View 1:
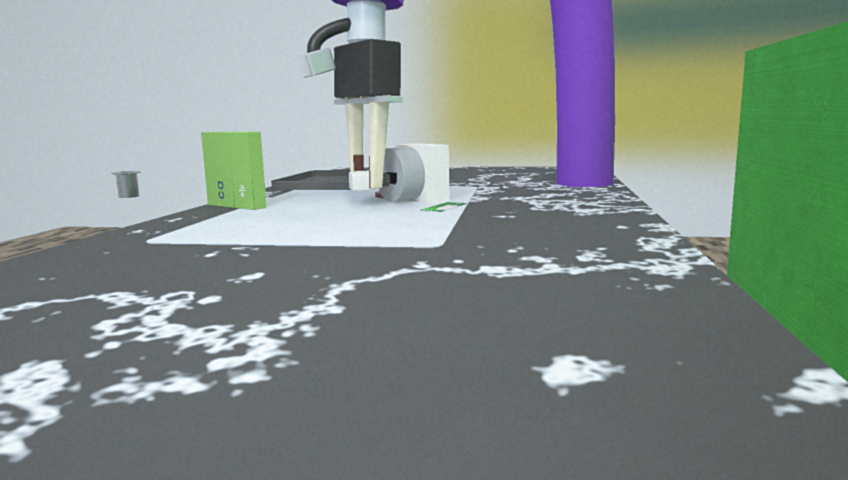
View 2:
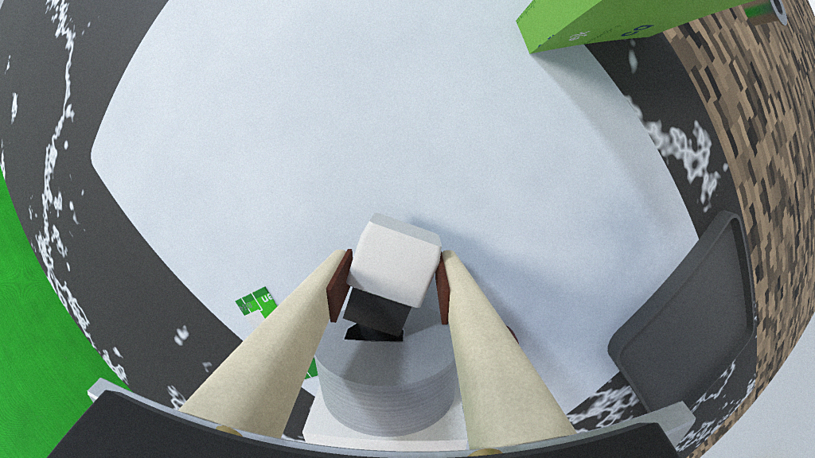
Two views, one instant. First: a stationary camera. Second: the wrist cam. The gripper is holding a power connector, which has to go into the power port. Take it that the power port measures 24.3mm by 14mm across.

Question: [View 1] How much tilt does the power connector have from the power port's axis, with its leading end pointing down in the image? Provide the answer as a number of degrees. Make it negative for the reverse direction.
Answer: 2
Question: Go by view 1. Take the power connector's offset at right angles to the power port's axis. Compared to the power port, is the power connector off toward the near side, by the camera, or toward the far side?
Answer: Toward the near side, 0.7 mm.
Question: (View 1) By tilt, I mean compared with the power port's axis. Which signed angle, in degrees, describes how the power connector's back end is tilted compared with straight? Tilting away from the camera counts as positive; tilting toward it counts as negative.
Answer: +20°
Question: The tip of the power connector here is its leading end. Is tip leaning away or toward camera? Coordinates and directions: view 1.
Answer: toward
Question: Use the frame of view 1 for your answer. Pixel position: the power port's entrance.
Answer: (391, 178)
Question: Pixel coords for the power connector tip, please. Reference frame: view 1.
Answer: (387, 179)
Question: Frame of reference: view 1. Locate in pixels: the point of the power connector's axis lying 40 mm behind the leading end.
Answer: (352, 181)
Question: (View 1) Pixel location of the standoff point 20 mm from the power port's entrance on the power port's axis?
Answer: (376, 179)
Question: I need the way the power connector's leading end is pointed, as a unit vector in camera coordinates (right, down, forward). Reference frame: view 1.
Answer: [0.97, -0.08, 0.25]
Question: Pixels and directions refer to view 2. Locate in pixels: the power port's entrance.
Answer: (375, 331)
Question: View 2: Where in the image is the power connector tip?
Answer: (372, 319)
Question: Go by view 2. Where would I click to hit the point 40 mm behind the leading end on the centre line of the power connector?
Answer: (404, 233)
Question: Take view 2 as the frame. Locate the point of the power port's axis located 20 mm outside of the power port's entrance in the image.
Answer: (372, 290)
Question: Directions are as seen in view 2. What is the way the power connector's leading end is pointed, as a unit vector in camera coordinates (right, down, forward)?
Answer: [-0.34, 0.91, 0.25]
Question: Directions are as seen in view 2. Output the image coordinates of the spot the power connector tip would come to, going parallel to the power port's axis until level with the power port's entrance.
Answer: (373, 330)
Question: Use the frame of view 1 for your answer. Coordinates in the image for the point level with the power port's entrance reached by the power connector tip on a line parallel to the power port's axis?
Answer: (391, 179)
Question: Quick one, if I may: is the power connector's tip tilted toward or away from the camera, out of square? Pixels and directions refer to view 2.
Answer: Away
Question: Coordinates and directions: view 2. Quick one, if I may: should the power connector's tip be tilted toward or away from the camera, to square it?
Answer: Toward
